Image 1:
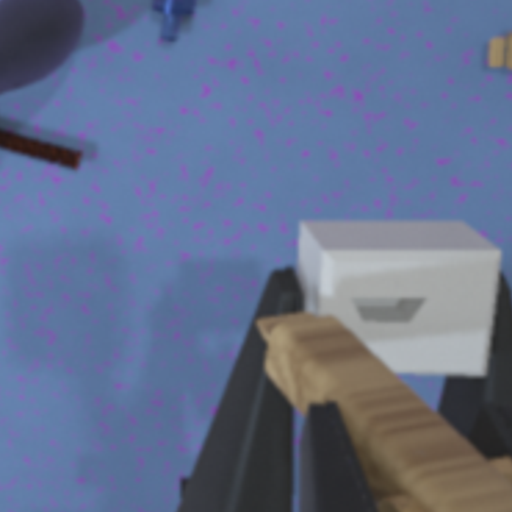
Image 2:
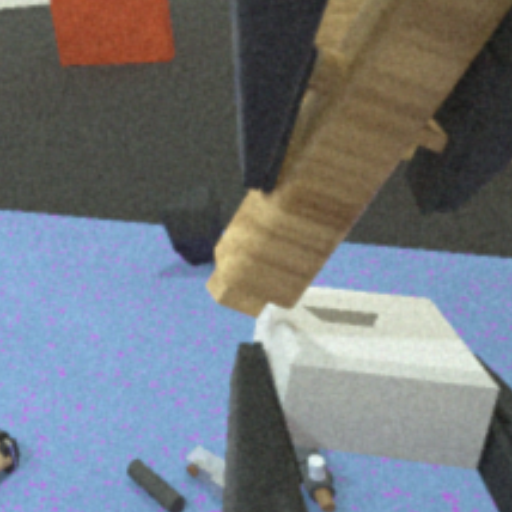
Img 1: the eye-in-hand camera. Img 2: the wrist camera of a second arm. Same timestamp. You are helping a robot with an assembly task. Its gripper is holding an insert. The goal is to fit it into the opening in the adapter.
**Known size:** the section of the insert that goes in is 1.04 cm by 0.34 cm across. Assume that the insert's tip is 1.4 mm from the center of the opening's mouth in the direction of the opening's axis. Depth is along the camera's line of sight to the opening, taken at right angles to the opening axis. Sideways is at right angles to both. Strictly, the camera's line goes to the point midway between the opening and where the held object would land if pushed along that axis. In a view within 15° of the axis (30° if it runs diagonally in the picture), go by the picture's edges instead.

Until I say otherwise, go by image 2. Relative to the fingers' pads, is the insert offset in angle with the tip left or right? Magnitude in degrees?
15.5° left
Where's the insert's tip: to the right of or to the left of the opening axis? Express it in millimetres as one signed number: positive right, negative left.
-16.0
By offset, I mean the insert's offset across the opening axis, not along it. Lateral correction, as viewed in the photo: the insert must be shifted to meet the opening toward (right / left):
Right
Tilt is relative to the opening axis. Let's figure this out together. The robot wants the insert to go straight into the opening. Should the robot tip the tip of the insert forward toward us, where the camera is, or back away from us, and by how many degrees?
Forward toward us, 3.9 degrees.
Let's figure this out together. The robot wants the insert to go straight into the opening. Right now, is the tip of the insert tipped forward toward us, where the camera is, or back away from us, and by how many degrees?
Back away from us, 3.9 degrees.
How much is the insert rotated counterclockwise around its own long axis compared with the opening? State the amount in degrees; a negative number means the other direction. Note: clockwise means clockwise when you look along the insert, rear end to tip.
-0.2
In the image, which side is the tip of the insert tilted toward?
Left
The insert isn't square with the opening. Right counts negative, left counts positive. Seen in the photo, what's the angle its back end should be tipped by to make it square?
19.8°
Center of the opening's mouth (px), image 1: [387, 310]
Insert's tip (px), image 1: [282, 323]
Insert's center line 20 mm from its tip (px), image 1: [353, 400]
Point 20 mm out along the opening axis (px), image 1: [436, 370]
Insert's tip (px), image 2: [235, 304]
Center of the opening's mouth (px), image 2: [343, 316]
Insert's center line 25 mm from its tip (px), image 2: [314, 185]
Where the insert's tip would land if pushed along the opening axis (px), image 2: [234, 312]
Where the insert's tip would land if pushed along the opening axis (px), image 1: [280, 320]
